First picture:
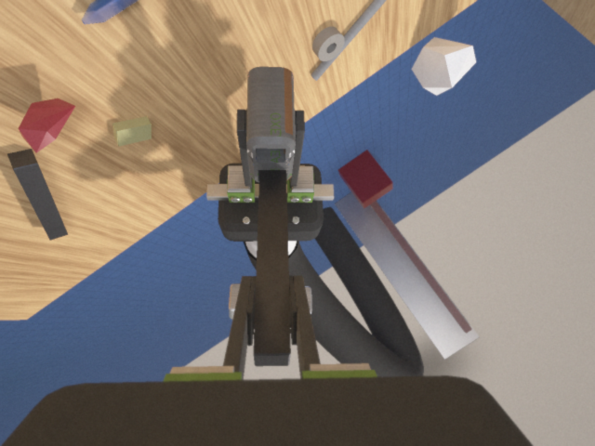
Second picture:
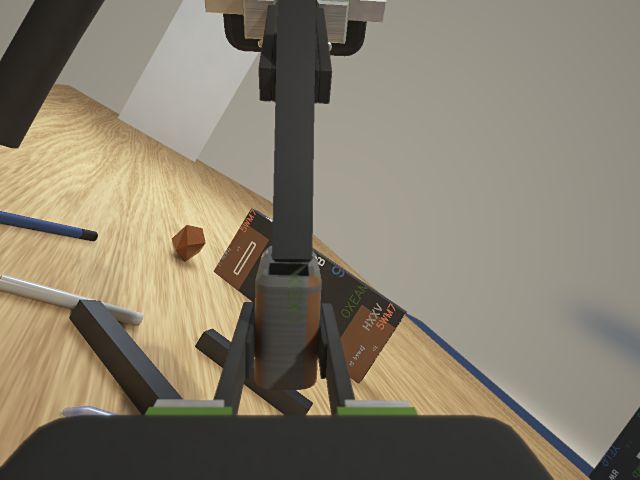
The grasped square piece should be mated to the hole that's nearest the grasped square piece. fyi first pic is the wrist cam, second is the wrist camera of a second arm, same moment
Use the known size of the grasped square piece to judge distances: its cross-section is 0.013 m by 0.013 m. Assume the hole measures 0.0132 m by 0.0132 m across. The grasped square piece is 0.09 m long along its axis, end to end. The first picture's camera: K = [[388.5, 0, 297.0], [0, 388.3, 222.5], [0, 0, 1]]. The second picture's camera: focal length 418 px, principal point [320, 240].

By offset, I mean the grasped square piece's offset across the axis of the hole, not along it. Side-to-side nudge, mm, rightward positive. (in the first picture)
-1.1 mm

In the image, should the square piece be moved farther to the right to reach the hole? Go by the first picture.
No

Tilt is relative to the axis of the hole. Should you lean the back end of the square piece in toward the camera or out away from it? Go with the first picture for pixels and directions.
away

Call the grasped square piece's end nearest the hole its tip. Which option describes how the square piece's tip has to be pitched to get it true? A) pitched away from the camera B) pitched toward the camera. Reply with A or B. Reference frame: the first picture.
B

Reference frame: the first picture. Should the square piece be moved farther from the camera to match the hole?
Yes

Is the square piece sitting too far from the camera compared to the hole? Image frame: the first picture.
No

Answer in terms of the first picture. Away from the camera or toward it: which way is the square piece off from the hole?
toward
